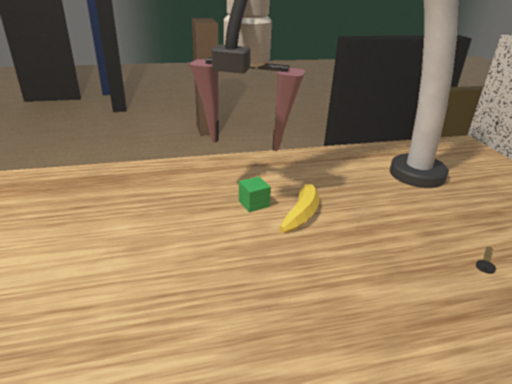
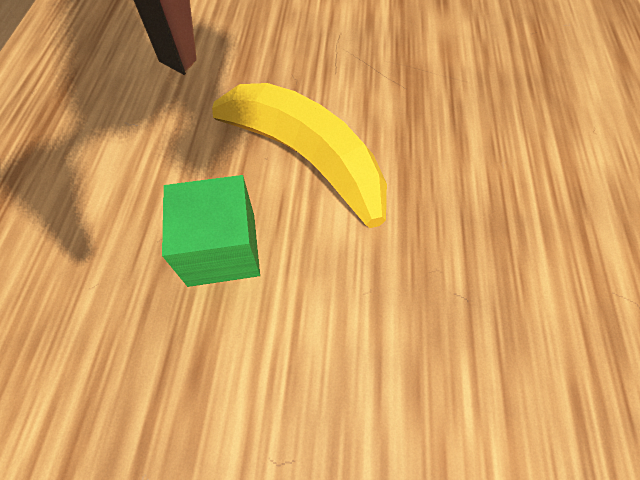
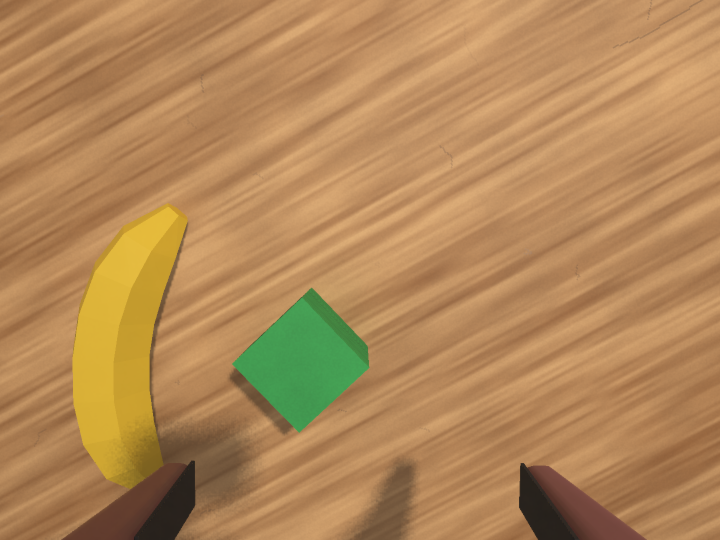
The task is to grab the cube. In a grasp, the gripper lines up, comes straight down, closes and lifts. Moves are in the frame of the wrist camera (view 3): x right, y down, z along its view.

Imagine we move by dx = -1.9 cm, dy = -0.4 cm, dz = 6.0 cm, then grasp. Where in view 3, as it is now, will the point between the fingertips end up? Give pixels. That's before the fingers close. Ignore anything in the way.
(306, 400)

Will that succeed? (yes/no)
no

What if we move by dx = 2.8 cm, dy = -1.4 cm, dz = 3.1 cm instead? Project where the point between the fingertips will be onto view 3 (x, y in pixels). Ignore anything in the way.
(447, 393)

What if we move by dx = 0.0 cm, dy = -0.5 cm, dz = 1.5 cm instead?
(356, 442)

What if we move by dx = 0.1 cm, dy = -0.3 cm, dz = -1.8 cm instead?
(363, 508)
